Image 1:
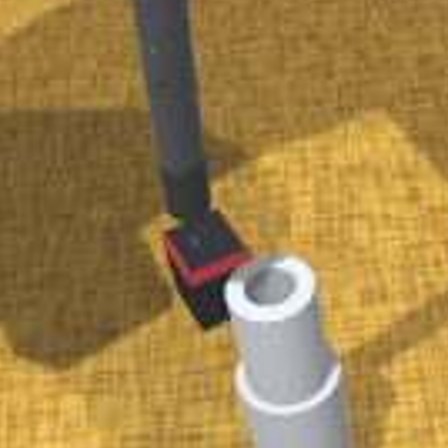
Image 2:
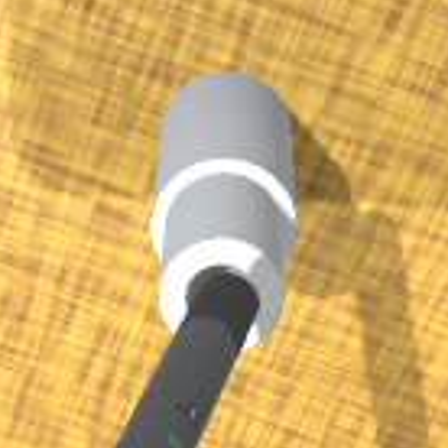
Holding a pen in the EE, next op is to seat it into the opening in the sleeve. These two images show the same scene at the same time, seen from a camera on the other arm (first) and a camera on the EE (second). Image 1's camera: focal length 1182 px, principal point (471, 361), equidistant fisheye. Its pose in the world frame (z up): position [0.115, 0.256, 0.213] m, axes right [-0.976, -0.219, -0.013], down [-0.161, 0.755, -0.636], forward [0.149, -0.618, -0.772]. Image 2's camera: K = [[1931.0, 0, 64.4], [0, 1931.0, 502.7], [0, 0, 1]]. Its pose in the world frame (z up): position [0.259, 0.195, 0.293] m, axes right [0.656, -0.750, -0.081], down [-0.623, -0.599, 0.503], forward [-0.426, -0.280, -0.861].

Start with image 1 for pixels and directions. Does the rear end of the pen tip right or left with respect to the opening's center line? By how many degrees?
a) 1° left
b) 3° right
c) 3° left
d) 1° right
b
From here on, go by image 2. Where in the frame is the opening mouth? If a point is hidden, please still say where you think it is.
(221, 298)
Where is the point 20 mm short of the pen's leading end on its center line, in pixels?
(191, 376)
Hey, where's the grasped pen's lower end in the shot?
(229, 298)
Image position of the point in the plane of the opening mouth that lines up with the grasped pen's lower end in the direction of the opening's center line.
(231, 223)
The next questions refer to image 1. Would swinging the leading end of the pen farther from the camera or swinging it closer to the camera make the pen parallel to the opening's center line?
closer
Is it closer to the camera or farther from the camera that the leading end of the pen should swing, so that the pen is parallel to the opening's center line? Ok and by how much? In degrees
11° closer
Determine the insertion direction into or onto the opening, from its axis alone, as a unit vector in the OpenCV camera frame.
[0.01, 0.64, 0.77]
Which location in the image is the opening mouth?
(270, 285)
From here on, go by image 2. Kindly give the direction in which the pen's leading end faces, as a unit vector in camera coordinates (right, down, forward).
[0.28, -0.50, 0.82]
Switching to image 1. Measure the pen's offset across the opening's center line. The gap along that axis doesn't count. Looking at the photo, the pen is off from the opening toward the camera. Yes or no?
Yes
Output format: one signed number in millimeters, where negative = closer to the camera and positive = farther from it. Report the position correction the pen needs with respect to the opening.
1.4
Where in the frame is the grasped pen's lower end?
(189, 208)
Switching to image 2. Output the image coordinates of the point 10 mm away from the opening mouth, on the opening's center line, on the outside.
(220, 331)
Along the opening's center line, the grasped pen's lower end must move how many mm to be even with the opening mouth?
23.2 mm
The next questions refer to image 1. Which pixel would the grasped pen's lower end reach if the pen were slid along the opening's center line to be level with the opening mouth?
(213, 304)
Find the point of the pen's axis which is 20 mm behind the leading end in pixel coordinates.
(177, 126)
